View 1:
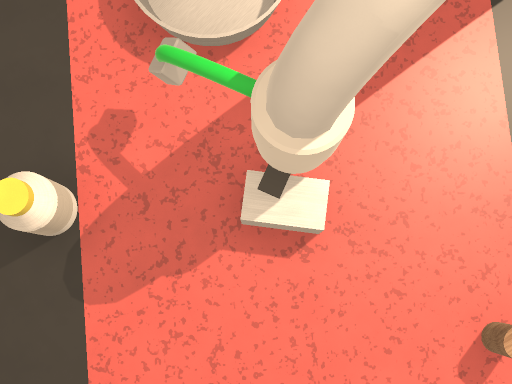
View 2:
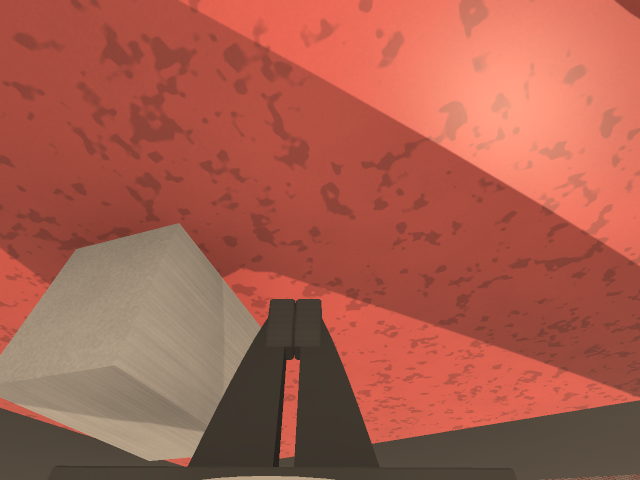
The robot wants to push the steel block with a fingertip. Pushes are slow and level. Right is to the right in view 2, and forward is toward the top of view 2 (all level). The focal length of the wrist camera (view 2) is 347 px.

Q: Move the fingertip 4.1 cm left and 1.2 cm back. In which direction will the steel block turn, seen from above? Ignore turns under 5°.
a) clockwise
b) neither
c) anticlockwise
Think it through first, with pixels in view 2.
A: The push goes from (296, 306) to (192, 324).
In view 2, it goes mostly left.
The center of mass is at (162, 351). Projected to the push's height, it's at (171, 328).
The push's line passes through the center of mass.
Pushing left, through the center of mass, slides it with almost no turn.
Answer: b
